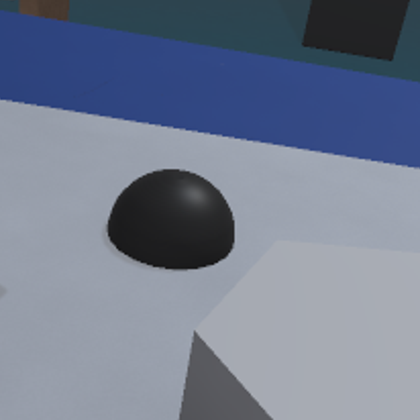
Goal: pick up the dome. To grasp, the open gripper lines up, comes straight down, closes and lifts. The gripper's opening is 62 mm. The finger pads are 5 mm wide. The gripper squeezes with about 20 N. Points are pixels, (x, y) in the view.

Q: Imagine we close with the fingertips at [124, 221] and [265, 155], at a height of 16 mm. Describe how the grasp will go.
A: It slips out of the fingers as they lift.
